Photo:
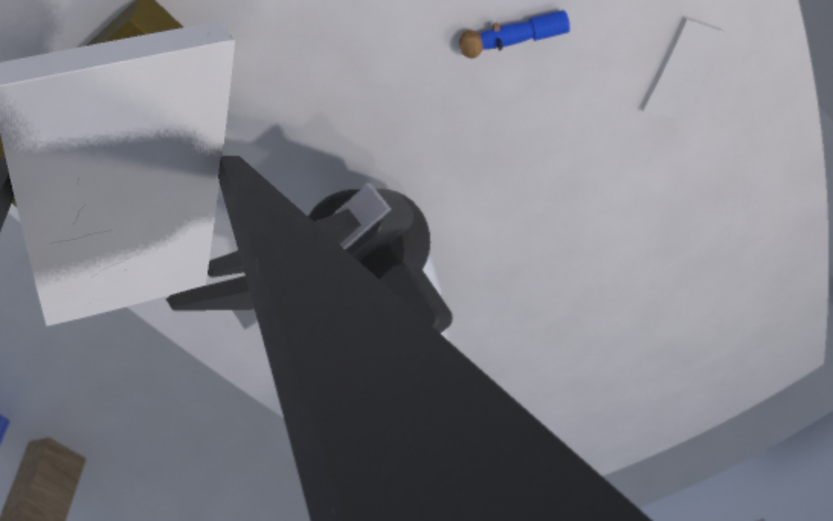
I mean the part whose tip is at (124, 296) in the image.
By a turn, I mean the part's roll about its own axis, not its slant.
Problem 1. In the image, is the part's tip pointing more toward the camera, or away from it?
away
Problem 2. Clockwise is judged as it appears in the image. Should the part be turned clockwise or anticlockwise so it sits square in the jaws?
clockwise
